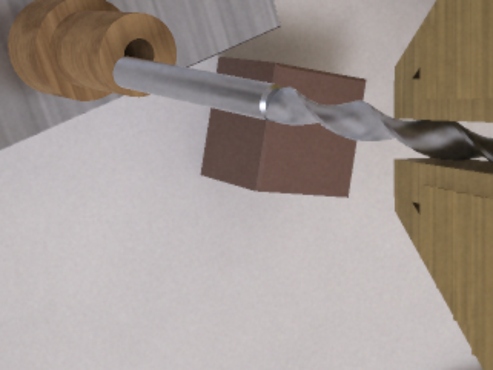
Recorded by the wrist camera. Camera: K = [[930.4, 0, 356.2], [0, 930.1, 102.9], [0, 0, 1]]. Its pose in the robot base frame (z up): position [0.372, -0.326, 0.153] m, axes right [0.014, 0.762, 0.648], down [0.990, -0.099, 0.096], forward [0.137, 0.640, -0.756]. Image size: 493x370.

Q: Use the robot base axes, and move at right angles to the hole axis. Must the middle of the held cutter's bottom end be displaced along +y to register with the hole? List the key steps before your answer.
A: Move down in the image ≈ -2.3 mm, along [0.98, -0.19, 0.00]
Move farther from the camera ≈ 3.9 mm, along [0.19, 0.98, 0.00]
y: -2.3 × -0.19 + 3.9 × 0.98 = 4.3 mm
Answer: Yes

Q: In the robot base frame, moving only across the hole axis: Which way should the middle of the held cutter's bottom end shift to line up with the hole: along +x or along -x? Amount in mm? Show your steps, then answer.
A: Move down in the image ≈ -2.3 mm, along [0.98, -0.19, 0.00]
Move farther from the camera ≈ 3.9 mm, along [0.19, 0.98, 0.00]
x: -2.3 × 0.98 + 3.9 × 0.19 = -1.5 mm
Answer: 1.5 mm -x

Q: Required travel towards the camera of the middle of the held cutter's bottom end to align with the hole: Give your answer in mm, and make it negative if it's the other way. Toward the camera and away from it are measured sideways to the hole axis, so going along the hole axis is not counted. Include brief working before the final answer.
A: Leading end at (124, 71), hole at (139, 55)
Gap along the axis ≈ 4.3 mm
Pushed straight in, it lands at (108, 69)
Its miss has a component of 28.2 px closer to the camera
Scale that way ≈ 7.24 px/mm
Offset = 28.2 / 7.24 = 3.9 mm
Answer: -3.9

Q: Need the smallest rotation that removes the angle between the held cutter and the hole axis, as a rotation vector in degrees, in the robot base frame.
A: [9, -4, 0]

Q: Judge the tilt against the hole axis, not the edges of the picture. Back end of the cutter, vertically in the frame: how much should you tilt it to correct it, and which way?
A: 2°, up

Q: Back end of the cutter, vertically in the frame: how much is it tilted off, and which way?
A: 2°, down

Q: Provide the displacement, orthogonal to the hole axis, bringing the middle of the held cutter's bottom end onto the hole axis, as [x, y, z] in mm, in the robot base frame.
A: [-1.5, 4.3, 0.0]

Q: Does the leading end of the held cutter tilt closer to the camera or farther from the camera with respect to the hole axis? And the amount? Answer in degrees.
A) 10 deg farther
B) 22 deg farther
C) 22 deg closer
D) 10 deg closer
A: D

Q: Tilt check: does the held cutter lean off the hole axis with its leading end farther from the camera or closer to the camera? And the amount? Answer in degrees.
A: 10 deg closer
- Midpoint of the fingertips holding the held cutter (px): (414, 138)
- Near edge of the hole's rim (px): (124, 52)
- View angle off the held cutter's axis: 37 deg
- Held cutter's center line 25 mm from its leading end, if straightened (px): (236, 88)
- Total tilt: 10 deg
